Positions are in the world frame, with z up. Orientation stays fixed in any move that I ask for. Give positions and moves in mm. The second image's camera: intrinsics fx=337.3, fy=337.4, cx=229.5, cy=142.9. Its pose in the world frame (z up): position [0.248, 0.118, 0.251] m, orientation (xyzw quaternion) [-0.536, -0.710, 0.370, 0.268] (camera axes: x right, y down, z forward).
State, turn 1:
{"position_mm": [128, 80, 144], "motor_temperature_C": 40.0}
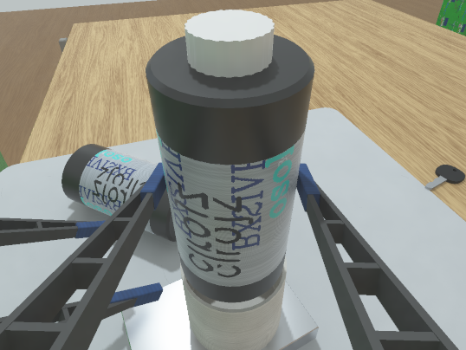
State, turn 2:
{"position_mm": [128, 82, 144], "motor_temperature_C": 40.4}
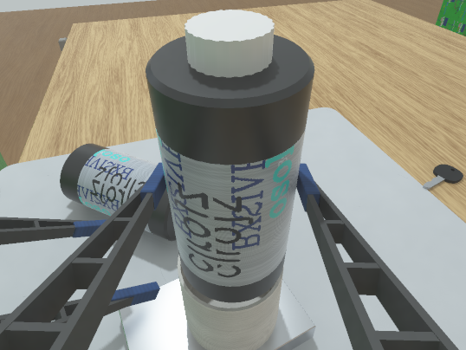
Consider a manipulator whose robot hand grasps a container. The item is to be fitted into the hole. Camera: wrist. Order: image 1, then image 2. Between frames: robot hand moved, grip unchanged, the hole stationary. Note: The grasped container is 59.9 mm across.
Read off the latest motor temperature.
40.4 C
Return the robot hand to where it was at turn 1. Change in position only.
[0, -2, 0]
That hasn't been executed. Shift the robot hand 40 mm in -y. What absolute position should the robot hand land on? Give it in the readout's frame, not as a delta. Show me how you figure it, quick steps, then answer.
Now at [128, 82, 144]
Move by [0, -40, 0]
x: 128 + 0 = 128
y: 82 - 40 = 42
z: 144 + 0 = 144
Answer: [128, 42, 144]
